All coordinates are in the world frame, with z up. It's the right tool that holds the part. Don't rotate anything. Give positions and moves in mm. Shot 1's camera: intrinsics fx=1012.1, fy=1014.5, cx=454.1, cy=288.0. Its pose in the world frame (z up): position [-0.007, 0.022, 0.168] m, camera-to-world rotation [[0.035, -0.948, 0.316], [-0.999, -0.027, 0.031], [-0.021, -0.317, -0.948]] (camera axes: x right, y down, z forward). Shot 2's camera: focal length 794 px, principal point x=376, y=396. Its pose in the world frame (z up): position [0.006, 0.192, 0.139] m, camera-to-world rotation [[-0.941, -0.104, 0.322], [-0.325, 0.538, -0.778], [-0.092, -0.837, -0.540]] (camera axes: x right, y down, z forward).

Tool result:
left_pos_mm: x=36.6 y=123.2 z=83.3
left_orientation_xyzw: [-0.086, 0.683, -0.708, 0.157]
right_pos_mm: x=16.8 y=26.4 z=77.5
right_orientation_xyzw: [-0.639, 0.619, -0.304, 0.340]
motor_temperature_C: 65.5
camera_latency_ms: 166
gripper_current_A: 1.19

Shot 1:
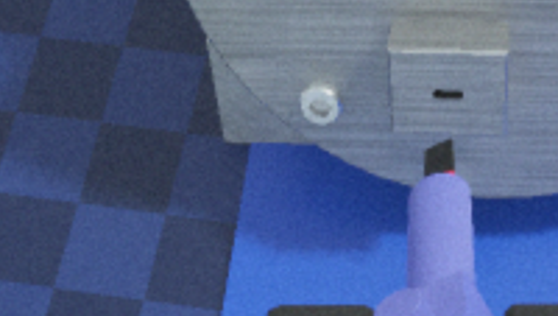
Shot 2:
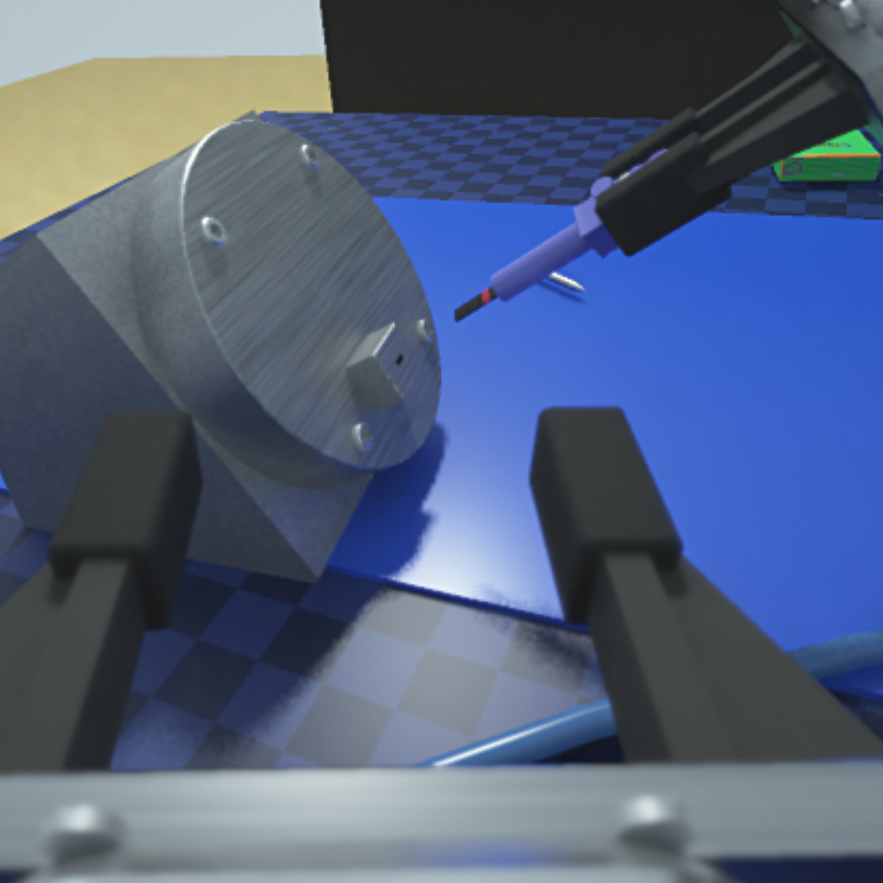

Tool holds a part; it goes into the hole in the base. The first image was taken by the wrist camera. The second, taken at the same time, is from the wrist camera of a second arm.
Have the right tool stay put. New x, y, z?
x=16.8 y=26.4 z=77.5
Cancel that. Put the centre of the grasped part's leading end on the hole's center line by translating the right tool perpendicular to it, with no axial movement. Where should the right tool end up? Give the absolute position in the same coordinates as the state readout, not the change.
x=14.7 y=26.2 z=73.9
